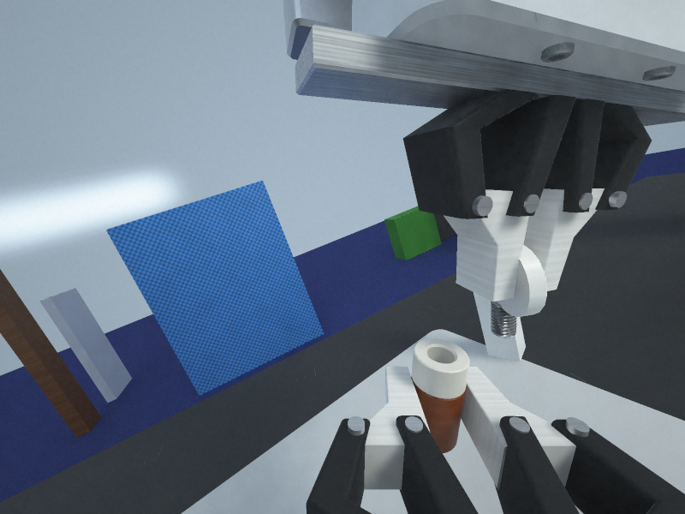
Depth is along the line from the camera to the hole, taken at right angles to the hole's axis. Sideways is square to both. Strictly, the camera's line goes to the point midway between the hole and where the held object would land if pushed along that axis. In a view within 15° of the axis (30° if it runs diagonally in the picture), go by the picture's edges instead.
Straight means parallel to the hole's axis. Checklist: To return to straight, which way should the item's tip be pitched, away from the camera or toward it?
The tip should be pitched 9° toward the camera.

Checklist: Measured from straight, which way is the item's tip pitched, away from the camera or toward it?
The tip is pitched 9° away from the camera.

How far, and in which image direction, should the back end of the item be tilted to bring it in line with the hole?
7° to the right

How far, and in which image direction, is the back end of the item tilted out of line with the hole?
7° to the left

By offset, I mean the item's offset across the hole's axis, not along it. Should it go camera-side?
Yes.

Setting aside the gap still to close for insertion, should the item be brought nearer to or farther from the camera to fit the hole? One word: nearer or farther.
nearer

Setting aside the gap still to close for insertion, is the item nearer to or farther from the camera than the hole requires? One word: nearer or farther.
farther

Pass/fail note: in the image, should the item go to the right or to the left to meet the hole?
To the left

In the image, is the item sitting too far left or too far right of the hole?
Right

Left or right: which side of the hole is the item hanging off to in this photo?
right
